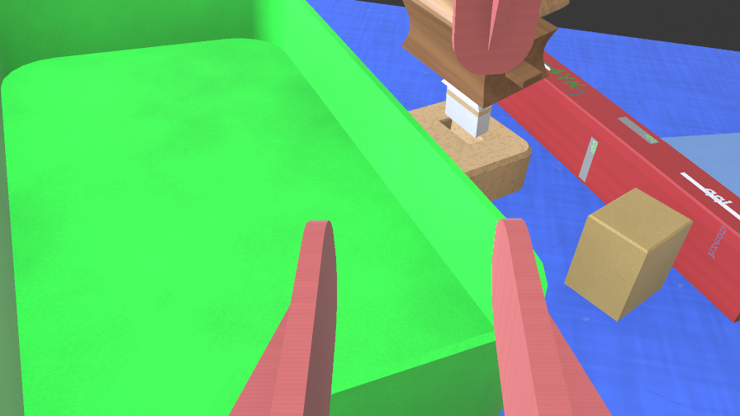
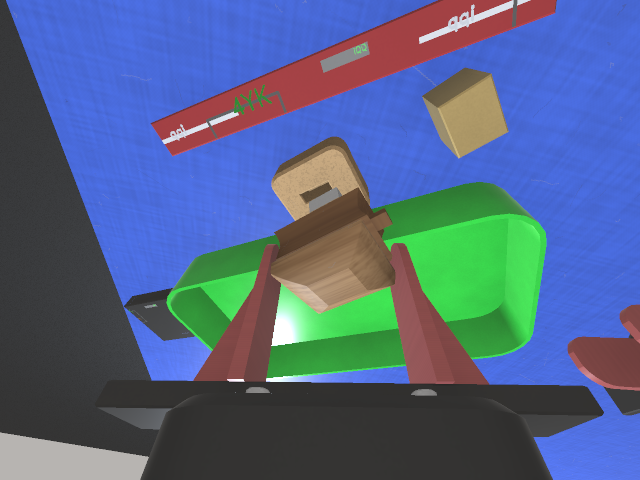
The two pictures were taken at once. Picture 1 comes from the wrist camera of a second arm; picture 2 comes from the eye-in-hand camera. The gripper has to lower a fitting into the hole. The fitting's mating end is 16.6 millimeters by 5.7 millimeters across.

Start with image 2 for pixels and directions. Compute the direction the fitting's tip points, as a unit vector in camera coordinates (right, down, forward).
[-0.06, -0.68, 0.73]

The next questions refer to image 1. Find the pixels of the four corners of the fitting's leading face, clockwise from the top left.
[446, 114], [457, 109], [486, 132], [475, 138]

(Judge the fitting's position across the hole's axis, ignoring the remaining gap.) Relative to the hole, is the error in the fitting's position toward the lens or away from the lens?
Toward the lens

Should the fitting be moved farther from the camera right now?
Yes

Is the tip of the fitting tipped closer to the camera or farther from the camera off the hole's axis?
farther

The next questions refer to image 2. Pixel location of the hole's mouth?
[316, 192]

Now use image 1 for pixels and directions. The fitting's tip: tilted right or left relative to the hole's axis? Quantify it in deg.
right, 4°

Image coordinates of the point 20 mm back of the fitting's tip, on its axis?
[471, 76]

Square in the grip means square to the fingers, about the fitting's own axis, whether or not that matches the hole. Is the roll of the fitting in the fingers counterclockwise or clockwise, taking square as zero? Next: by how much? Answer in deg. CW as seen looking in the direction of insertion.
counterclockwise, 29°

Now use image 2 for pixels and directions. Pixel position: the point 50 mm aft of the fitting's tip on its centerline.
[335, 272]

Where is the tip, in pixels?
[325, 198]

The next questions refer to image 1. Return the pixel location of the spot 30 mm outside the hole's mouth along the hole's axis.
[474, 54]

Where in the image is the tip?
[466, 123]

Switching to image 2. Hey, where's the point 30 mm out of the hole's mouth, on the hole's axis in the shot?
[310, 223]

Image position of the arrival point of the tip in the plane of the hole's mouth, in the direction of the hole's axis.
[326, 192]

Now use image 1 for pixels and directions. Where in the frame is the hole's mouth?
[460, 129]

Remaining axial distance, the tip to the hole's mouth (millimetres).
6 mm

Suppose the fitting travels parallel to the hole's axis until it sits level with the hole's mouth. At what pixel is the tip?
[463, 137]
